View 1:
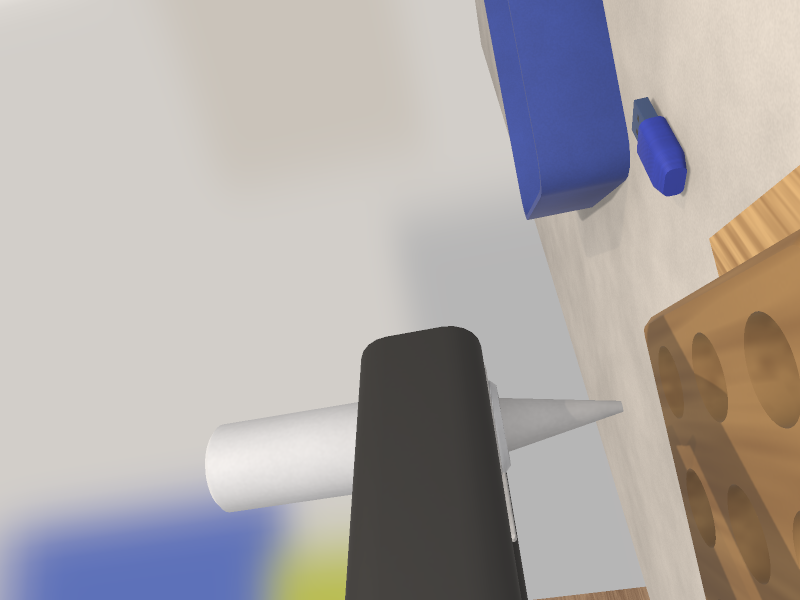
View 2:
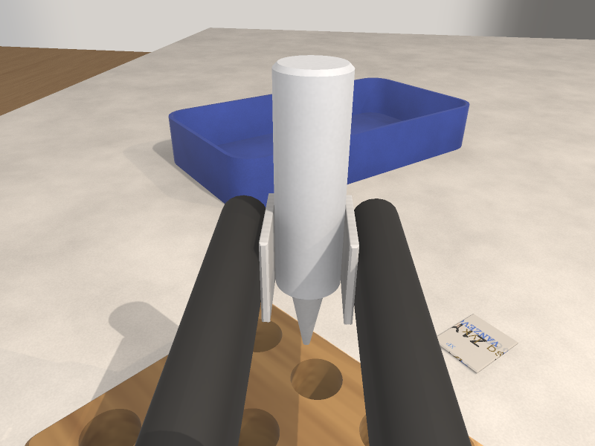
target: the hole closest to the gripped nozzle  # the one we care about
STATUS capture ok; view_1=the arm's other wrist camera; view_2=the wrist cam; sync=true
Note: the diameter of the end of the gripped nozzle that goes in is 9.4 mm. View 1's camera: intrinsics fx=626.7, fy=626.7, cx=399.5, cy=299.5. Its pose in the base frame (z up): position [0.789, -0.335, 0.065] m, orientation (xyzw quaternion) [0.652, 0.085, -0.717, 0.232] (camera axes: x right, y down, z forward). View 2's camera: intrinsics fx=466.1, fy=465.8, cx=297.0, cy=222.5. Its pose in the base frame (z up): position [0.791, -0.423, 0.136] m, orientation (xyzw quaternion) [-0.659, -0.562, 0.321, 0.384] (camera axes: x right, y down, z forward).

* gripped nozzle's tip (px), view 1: (621, 406)
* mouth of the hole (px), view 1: (708, 377)
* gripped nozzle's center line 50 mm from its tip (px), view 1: (339, 450)
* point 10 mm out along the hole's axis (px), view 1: (646, 386)
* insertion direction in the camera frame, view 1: [0.97, -0.18, -0.14]
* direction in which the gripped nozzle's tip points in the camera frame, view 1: [0.97, -0.18, -0.14]
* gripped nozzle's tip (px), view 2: (306, 342)
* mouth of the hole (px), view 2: (316, 378)
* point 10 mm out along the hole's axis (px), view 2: (317, 352)
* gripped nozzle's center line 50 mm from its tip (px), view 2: (310, 171)
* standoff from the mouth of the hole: 14 mm
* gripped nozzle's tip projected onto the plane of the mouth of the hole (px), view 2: (305, 379)
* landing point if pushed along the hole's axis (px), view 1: (709, 392)

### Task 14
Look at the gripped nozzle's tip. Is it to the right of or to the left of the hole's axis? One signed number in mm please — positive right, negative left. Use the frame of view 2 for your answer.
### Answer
-3

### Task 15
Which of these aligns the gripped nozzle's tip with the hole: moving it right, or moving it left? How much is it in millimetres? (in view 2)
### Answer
right, 3 mm

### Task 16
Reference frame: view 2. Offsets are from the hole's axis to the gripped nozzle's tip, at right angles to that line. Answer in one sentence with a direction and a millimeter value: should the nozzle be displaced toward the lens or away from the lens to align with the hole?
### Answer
It should be displaced 1 mm away from the lens.

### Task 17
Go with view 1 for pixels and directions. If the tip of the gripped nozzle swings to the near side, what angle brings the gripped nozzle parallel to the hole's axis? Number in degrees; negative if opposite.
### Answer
0

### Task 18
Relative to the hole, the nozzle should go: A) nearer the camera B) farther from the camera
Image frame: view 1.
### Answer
A

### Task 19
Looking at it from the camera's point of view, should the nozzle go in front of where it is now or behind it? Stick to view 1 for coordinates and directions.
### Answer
front

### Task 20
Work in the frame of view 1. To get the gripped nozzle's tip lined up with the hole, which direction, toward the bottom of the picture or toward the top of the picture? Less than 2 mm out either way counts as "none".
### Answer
up
